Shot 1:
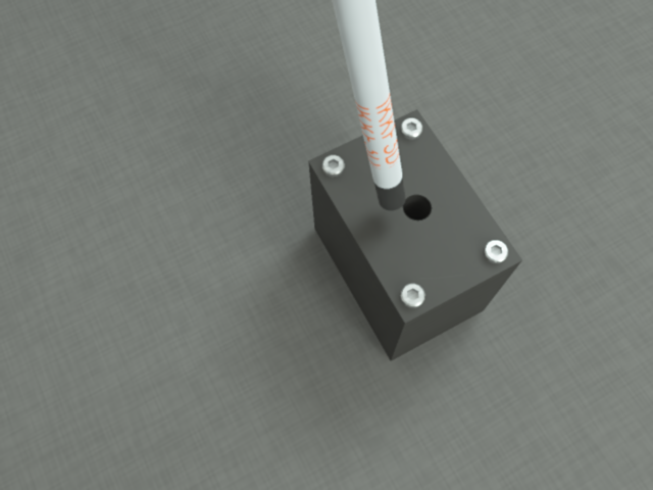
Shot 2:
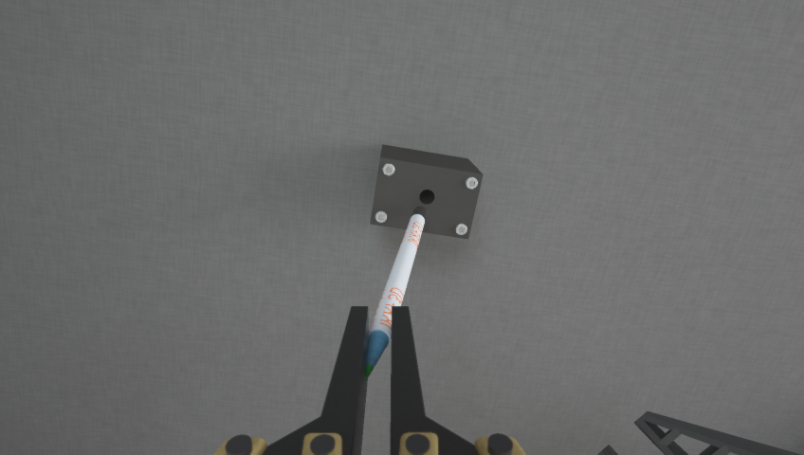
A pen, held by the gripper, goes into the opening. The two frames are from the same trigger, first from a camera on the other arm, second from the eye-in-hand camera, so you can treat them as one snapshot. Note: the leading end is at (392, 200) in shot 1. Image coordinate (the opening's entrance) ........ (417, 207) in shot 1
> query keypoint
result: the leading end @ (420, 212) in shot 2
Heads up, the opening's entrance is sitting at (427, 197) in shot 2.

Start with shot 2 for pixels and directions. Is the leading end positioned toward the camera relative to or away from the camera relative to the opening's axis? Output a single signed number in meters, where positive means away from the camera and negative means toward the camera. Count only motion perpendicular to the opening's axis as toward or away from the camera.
0.0055
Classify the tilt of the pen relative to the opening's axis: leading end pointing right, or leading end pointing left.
Right
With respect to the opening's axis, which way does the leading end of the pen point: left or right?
Right
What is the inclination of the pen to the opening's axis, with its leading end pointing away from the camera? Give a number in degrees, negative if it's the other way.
-2
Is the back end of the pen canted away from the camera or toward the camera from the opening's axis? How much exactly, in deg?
Away, 2 degrees
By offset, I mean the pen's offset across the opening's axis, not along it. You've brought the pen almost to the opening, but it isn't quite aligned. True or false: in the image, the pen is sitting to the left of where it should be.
True
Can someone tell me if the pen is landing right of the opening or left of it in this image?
It's landing left of it.
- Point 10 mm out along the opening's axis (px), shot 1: (421, 191)
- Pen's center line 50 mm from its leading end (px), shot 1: (368, 78)
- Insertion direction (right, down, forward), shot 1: [0.02, 0.37, 0.93]
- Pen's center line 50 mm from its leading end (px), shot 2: (406, 253)
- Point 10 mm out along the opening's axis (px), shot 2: (428, 201)
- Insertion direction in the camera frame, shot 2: [-0.02, -0.32, 0.95]
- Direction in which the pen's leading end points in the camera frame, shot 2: [0.16, -0.39, 0.91]
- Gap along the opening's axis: 0.0065 m
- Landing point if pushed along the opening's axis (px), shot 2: (419, 208)
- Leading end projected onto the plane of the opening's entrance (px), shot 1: (390, 210)
